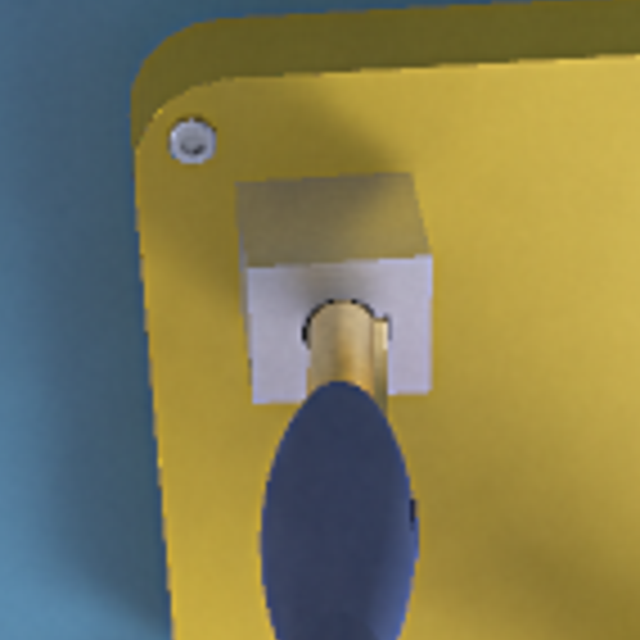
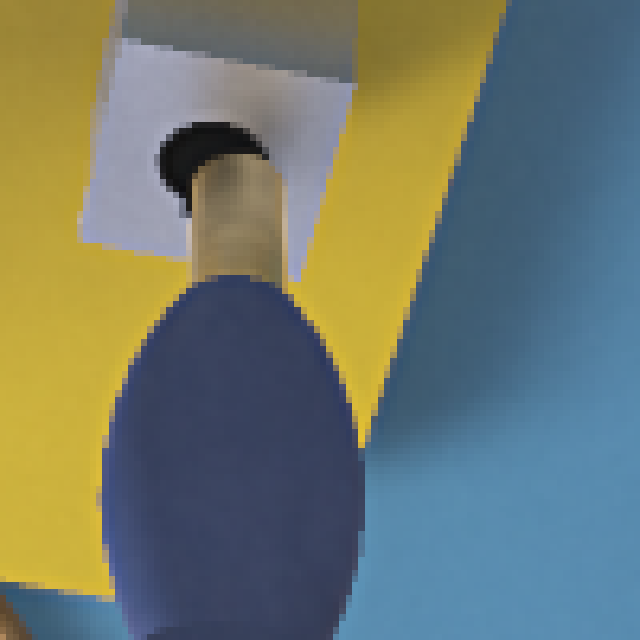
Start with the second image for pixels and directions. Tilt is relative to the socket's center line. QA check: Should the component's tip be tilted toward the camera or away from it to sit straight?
The tip should be tilted 6.6° toward the camera.

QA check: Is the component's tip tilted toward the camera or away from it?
The tip is tilted 6.6° away from the camera.

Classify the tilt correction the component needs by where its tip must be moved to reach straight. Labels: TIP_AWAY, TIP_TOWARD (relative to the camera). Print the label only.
TIP_TOWARD

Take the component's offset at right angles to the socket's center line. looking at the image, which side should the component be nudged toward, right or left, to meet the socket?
left

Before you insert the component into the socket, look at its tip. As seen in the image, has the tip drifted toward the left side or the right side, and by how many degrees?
The left side, 1.5 degrees
